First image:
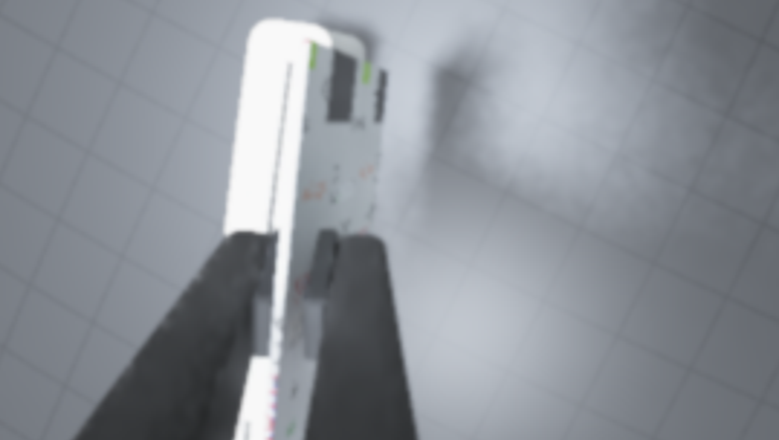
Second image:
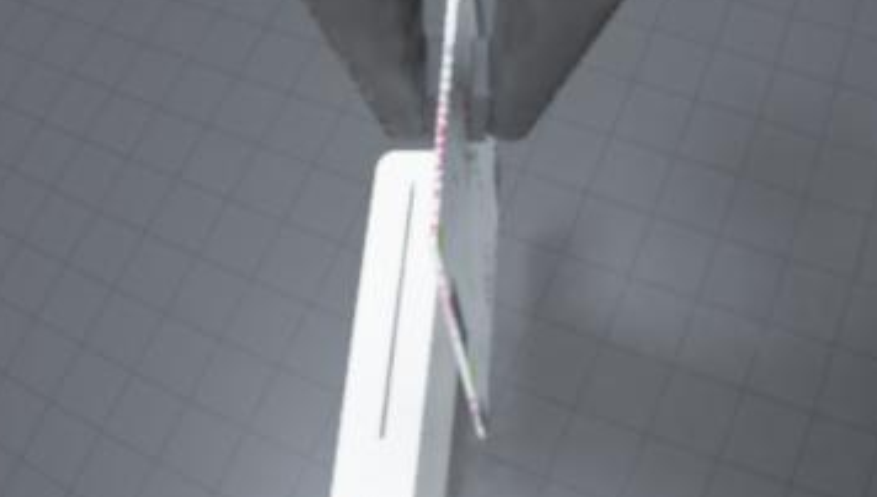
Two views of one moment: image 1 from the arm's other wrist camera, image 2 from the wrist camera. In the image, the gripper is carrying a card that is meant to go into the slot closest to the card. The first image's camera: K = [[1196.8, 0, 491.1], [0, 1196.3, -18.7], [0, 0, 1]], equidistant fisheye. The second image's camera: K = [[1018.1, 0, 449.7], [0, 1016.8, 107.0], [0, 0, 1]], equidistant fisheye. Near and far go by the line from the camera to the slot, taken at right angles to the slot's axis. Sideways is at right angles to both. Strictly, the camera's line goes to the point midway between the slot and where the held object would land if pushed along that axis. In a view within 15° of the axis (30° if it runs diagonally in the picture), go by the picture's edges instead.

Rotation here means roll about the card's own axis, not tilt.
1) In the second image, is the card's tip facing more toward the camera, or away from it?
away

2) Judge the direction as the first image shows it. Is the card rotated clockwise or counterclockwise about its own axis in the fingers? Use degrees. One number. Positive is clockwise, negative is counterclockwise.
4
